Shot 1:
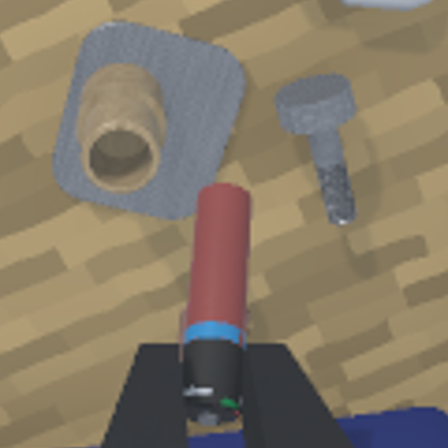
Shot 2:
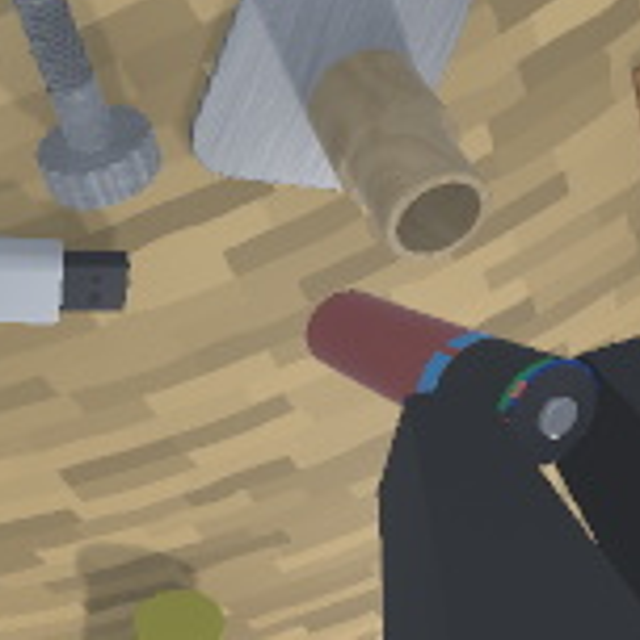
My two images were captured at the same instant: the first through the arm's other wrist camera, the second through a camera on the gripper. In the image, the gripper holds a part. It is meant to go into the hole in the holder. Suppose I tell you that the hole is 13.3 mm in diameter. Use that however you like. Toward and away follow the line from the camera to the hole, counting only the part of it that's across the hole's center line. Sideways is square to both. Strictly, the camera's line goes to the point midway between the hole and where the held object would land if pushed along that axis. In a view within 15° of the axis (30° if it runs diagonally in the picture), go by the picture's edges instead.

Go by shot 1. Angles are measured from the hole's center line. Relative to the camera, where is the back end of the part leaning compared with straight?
Away from the camera
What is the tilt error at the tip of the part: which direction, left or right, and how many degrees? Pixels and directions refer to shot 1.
Right, 10°
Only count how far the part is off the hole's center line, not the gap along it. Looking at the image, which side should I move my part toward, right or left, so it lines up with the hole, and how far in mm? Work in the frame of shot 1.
Left, 19.9 mm
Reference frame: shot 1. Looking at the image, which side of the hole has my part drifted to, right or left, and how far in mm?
Right, 19.9 mm
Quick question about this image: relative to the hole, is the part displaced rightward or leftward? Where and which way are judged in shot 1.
It's displaced rightward.
